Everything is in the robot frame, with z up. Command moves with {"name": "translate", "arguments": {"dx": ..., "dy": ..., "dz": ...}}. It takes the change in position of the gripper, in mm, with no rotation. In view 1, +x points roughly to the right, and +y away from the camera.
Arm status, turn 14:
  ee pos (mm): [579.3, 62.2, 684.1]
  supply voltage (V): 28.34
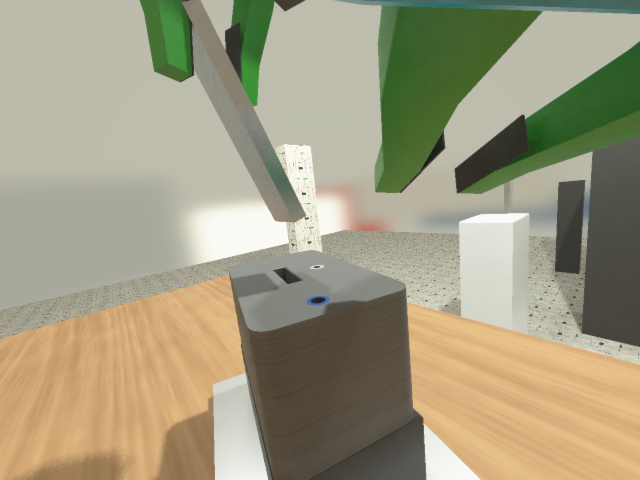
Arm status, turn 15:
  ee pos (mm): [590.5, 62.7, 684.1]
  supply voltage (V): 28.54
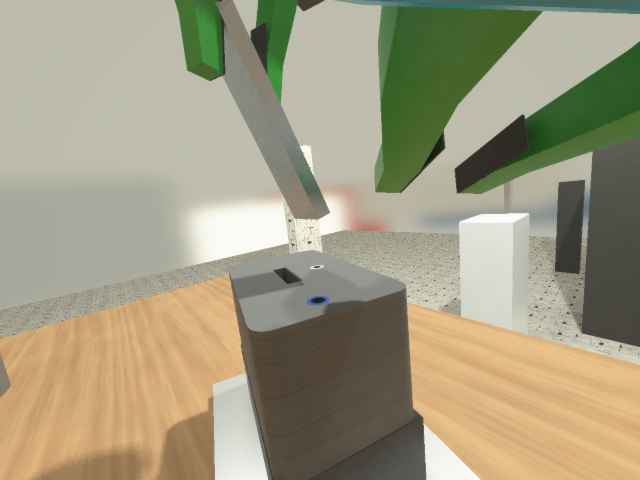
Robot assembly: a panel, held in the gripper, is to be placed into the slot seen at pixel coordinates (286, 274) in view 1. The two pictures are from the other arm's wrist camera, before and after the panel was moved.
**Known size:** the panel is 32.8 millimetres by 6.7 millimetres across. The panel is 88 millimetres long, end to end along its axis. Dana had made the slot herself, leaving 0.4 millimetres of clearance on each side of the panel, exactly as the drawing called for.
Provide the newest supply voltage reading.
28.54 V
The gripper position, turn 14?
[579.3, 62.2, 684.1]
